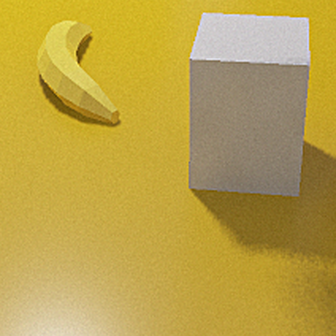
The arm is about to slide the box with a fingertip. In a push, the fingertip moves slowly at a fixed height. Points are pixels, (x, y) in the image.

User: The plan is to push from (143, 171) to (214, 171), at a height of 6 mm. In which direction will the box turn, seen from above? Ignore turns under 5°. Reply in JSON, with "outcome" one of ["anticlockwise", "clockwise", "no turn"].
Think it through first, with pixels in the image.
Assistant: In the image, it goes mostly right.
The center of mass is at (249, 102). Projected to the push's height, it's at (247, 152).
The push's line passes below the center of mass.
Pushing right, below the center of mass, turns it counterclockwise.
Answer: {"outcome": "anticlockwise"}
